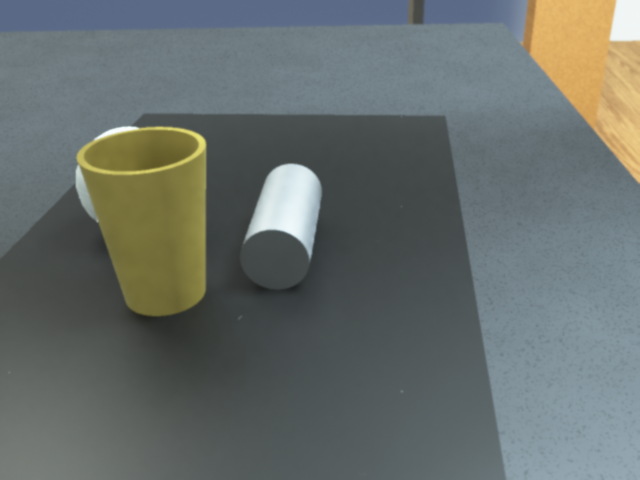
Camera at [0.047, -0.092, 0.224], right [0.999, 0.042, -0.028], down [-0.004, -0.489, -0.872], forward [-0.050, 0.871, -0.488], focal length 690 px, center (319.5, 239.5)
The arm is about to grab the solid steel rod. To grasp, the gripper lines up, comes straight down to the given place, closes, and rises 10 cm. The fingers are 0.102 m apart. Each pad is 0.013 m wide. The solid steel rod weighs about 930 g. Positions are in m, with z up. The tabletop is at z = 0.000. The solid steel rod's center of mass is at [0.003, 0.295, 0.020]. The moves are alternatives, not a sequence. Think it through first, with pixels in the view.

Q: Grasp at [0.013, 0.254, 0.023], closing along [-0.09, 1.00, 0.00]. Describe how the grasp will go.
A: Open fingertips: [295, 211] and [297, 300]
Their height above the table: 0.023 m
Way in: a finger hits the solid steel rod at [286, 183].
Answer: A finger hits the solid steel rod on the way in.

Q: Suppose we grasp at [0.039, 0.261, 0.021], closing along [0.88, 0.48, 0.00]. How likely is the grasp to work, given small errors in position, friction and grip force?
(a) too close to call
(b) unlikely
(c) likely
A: Open fingertips: [260, 269] and [414, 227]
Their height above the table: 0.021 m
Way in: clear.
The fingers overlap it by 0.019 m from their tips.
They meet a corner or a slope.
That's too steep for friction to hold.
Answer: b

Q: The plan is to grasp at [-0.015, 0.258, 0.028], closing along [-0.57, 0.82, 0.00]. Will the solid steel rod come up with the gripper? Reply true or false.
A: Open fingertips: [212, 209] and [293, 279]
Their height above the table: 0.028 m
Way in: clear.
The fingers overlap it by 0.013 m from their tips.
They meet a corner or a slope.
That's too steep for friction to hold.
Answer: false

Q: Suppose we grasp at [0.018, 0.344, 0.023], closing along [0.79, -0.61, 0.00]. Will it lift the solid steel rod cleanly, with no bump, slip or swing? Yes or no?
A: Open fingertips: [259, 169] and [371, 206]
Their height above the table: 0.023 m
Way in: clear.
The fingers overlap it by 0.016 m from their tips.
They meet a corner or a slope.
That's too steep for friction to hold.
Answer: No

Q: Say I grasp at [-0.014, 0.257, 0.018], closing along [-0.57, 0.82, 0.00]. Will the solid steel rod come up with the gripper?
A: Open fingertips: [214, 222] and [295, 294]
Their height above the table: 0.018 m
Way in: clear.
The fingers overlap it by 0.022 m from their tips.
They meet a corner or a slope.
That's too steep for friction to hold.
Answer: No
